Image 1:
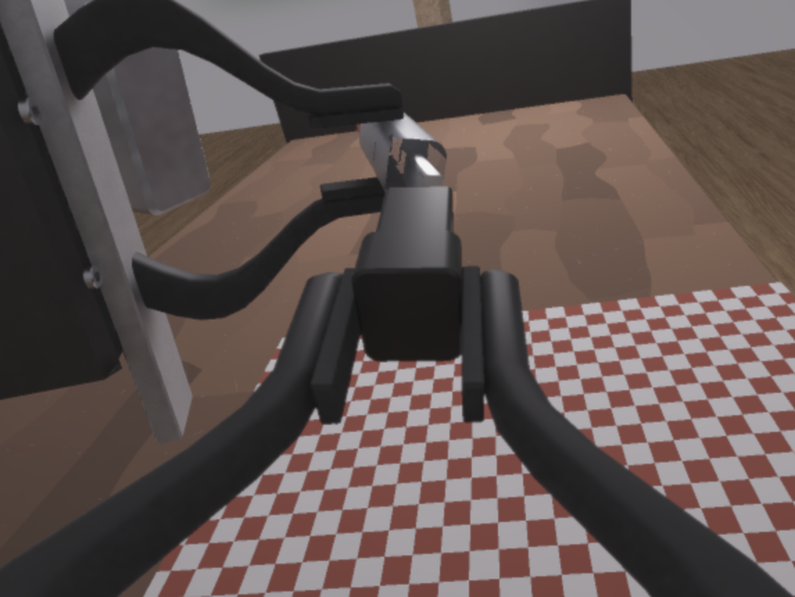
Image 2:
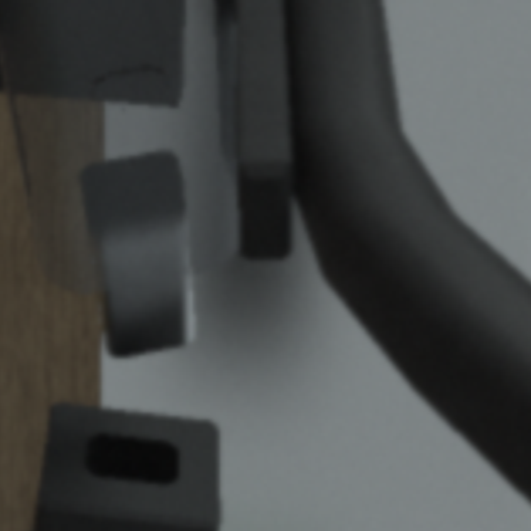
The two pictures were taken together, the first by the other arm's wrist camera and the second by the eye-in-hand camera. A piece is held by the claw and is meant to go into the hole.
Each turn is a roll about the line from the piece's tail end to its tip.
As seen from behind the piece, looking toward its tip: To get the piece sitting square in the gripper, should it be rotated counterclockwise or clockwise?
clockwise
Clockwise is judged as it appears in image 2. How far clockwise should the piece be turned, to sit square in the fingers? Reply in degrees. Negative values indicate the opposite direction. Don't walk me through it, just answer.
12
